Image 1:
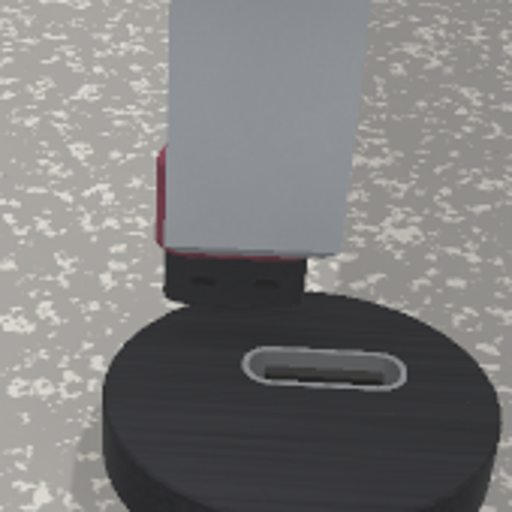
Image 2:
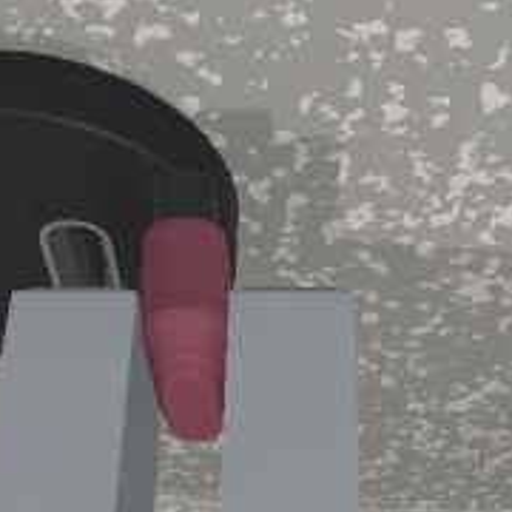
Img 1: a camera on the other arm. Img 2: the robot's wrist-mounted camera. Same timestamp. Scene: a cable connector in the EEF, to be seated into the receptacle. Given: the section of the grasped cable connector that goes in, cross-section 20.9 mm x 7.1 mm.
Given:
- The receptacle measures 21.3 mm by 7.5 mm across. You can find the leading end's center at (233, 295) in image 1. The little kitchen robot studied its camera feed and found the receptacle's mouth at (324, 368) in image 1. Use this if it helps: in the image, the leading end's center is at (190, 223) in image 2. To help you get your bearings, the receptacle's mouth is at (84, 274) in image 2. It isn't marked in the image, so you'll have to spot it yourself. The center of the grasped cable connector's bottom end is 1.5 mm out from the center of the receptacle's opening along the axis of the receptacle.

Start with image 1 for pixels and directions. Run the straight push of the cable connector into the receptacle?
Not yet. Tilt the cable connector's rear end 4° toward the viewer, pivoting on its leading end. Move the cable connector 14.0 mm to the right and 15.0 mm toward the viewer. Then slide it straight in.
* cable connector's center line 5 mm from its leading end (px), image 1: (235, 264)
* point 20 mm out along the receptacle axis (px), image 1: (339, 241)
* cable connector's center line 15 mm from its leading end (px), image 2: (191, 323)
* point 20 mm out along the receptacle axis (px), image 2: (67, 402)
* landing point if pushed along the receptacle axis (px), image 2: (191, 213)
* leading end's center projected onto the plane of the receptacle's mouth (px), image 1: (232, 304)
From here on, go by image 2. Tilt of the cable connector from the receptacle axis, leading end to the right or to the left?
left
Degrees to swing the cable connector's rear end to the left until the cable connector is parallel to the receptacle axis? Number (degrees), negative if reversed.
+4
